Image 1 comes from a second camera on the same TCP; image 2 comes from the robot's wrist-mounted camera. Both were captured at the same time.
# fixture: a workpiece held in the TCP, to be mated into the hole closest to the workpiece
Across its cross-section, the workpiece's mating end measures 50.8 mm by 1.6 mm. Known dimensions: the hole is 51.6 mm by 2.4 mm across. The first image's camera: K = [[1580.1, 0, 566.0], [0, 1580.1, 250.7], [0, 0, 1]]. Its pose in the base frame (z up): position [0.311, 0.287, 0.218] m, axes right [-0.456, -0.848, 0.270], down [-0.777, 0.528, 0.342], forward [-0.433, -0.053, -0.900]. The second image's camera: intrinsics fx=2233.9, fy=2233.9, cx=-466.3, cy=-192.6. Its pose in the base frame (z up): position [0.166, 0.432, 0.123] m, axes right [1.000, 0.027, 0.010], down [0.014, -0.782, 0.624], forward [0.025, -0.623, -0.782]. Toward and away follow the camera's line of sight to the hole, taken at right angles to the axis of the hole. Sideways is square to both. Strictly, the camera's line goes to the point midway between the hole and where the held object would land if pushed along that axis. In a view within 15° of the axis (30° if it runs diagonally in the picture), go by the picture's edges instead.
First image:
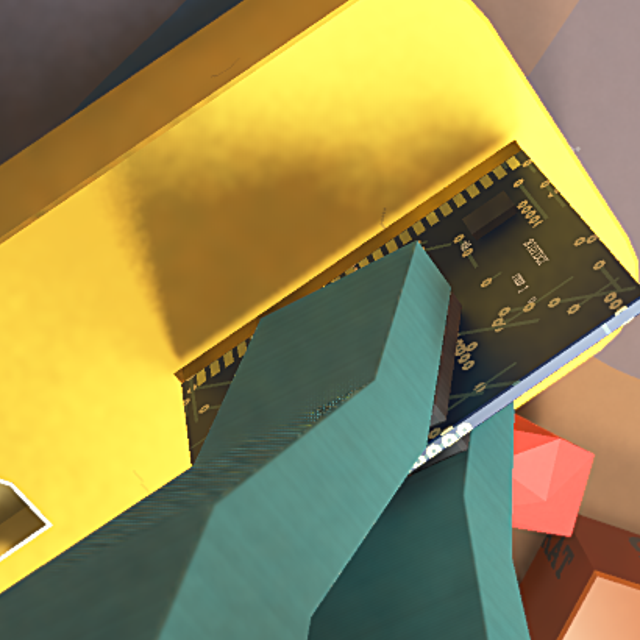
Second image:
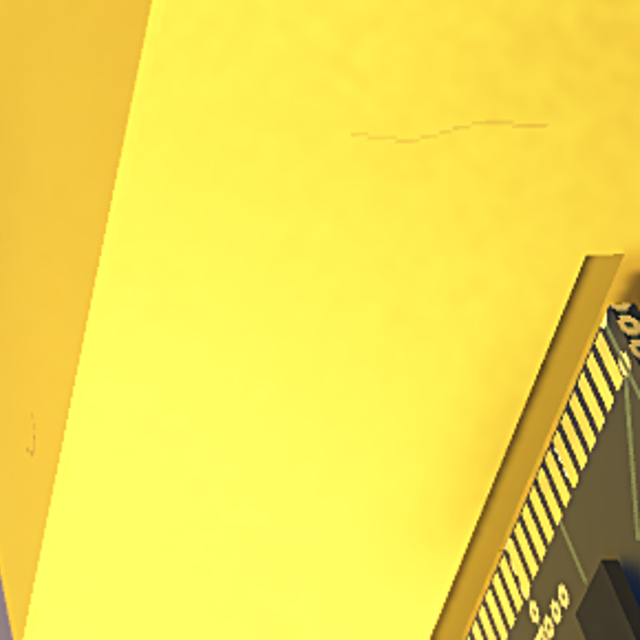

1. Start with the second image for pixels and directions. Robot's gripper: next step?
It's lined up and straight, so guide it straight in.
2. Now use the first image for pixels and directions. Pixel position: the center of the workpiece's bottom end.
(355, 270)
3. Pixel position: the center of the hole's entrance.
(350, 263)
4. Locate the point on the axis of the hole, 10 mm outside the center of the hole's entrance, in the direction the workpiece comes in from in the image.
(362, 292)
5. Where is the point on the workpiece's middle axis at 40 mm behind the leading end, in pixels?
(415, 410)
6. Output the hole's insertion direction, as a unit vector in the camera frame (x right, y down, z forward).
[-0.27, -0.34, 0.90]
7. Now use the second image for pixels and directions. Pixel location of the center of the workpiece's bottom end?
(516, 542)
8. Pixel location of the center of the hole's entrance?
(502, 500)
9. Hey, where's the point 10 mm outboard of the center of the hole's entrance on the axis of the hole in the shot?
(556, 633)
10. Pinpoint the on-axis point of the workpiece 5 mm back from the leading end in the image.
(543, 609)
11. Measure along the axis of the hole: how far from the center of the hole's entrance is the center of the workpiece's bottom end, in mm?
3 mm
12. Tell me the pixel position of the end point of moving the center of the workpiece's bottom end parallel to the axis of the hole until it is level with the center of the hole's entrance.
(501, 503)
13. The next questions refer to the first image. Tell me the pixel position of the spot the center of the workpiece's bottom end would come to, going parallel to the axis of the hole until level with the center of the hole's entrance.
(352, 261)
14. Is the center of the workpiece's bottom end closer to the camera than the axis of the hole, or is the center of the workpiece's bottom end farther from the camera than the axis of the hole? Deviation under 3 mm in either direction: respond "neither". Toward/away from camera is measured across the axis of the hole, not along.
neither
